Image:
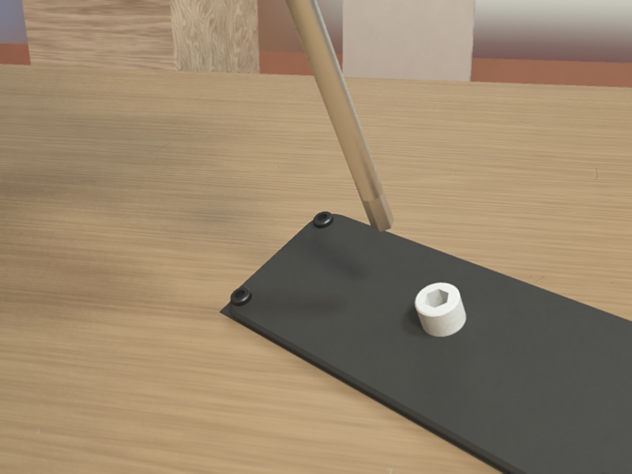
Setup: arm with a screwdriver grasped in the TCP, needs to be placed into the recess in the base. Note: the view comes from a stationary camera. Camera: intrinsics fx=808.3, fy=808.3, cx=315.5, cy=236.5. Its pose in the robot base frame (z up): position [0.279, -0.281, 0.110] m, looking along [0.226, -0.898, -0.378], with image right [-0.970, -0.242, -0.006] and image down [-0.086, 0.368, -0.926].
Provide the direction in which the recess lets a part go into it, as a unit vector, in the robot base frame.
[-0.23, -0.35, -0.91]
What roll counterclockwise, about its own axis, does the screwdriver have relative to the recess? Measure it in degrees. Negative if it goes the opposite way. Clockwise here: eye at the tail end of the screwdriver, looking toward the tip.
-5
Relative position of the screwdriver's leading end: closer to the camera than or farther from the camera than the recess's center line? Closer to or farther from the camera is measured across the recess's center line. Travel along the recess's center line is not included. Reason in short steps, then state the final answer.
Tip at x=383, y=225, recess at x=436, y=298
Gap along the axis ≈ 20.8 mm
Pushed straight in, it lands at x=405, y=286
Its miss has a component of 21.5 px farther from the camera
Scale that way ≈ 2.8 px/mm
Offset = 21.5 / 2.8 = 7.7 mm
Final answer: farther
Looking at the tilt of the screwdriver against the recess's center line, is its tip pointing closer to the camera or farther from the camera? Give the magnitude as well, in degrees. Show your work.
If it were straight, the screwdriver would be seen about 52° from end-on
It's seen about 52° from end-on
Its tail end leans 52 - 52 = 0°
Final answer: 0°
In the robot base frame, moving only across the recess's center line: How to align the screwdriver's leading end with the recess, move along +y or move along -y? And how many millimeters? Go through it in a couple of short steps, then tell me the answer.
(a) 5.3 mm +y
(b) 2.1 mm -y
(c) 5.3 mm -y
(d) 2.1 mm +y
Move right ≈ 6.3 mm, along [-0.91, -0.26, 0.33]
Move farther from the camera ≈ -7.7 mm, along [0.35, -0.90, 0.26]
y: 6.3 × -0.26 + -7.7 × -0.9 = 5.3 mm
Final answer: a
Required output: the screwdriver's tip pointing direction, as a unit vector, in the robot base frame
[-0.24, -0.35, -0.91]
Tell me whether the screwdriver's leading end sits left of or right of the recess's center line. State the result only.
left
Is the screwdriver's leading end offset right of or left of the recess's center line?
left
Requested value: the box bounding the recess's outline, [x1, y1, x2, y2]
[424, 289, 448, 307]
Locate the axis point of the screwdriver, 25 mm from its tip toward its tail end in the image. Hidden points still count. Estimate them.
x=352, y=140
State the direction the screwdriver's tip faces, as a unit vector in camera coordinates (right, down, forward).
[0.32, 0.73, 0.60]
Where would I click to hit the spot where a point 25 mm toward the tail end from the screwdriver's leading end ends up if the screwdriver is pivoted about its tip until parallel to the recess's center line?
x=352, y=140
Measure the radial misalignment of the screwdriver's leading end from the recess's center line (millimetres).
10.0
